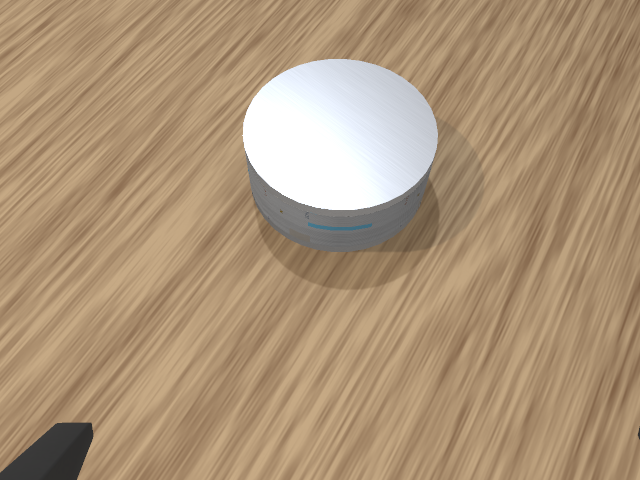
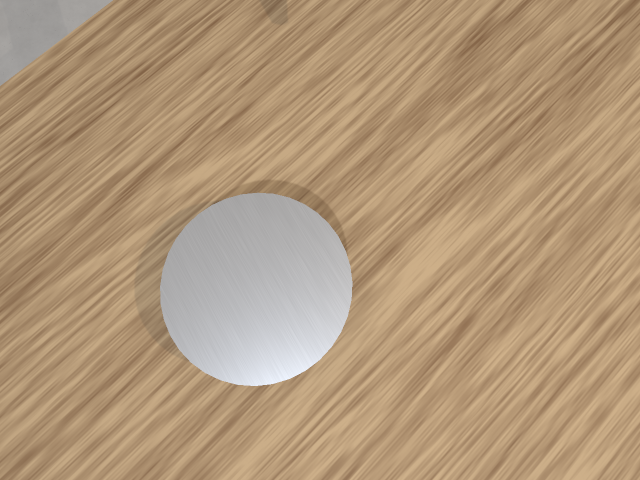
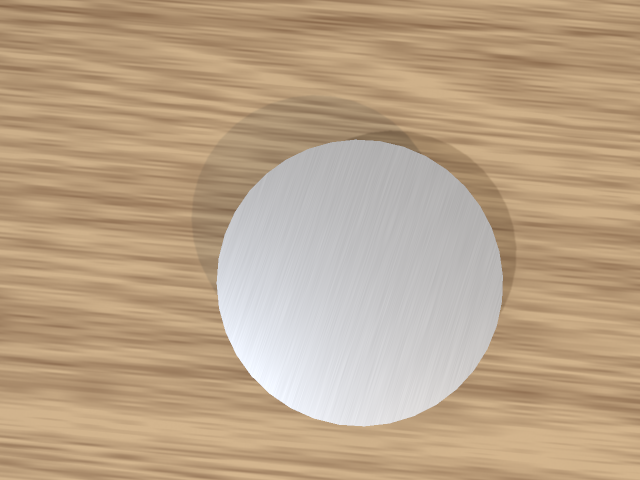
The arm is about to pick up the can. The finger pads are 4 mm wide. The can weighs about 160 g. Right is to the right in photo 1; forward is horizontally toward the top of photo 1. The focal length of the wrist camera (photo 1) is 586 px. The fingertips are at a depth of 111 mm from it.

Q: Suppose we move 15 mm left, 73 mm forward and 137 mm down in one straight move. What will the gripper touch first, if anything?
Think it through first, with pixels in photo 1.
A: Path of the gripper's tip: [367, 429] to [303, 329]
Height above the table: 118 mm to -18 mm
After 133 mm, a finger hits the table at [432, 339].
Answer: The table

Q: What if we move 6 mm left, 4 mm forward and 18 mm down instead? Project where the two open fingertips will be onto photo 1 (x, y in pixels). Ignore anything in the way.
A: [93, 427] and [565, 426]

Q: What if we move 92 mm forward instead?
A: [158, 76] and [546, 78]

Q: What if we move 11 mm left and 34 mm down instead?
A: [92, 459] and [526, 459]

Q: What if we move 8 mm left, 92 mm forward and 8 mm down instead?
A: [137, 97] and [509, 98]

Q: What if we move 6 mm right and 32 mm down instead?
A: [163, 458] and [599, 458]
